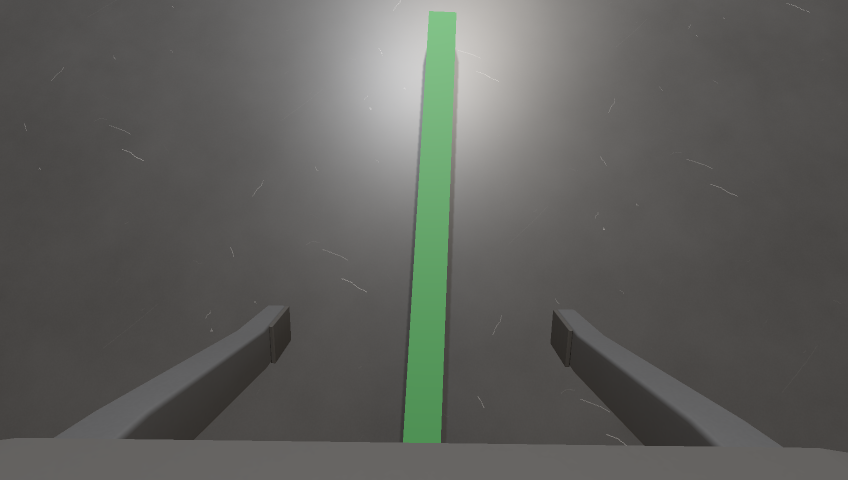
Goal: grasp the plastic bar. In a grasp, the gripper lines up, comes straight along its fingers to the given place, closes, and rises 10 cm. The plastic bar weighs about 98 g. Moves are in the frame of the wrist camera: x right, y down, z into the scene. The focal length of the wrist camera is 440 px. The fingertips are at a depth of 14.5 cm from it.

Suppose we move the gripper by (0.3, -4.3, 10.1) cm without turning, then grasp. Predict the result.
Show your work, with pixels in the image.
Open fingertips: (351, 212) and (505, 214)
Their height above the table: 1.0 cm
Way in: clear.
The fingers overlap it by 2.1 cm from their tips.
Width at the pads: 1.6 cm
Once gripped, the pads press on it head-on.
Weight: about 98 g
Center of mass: (432, 218)
The pads can hold that.
Answer: It's held firmly, and lifts cleanly.

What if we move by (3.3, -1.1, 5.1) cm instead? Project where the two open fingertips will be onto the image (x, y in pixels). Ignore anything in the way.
(399, 275) and (592, 278)

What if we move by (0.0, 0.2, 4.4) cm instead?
(321, 308) and (521, 311)
